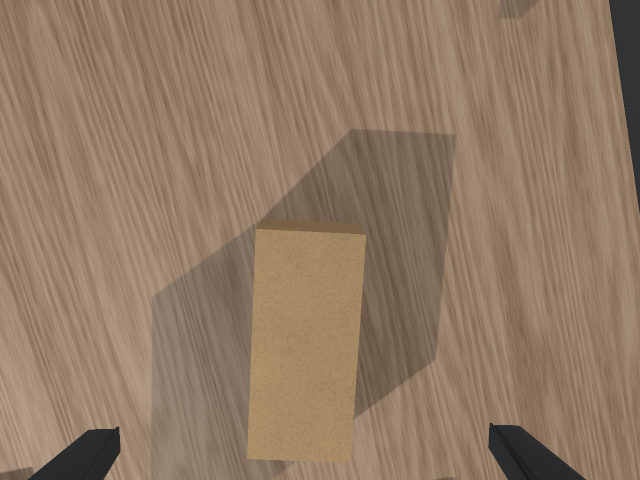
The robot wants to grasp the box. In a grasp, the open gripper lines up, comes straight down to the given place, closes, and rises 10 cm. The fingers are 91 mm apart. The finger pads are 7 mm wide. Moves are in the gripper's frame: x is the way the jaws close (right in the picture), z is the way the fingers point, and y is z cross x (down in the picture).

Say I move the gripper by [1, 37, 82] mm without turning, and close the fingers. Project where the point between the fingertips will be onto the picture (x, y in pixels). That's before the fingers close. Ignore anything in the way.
[307, 419]

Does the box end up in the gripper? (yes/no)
yes
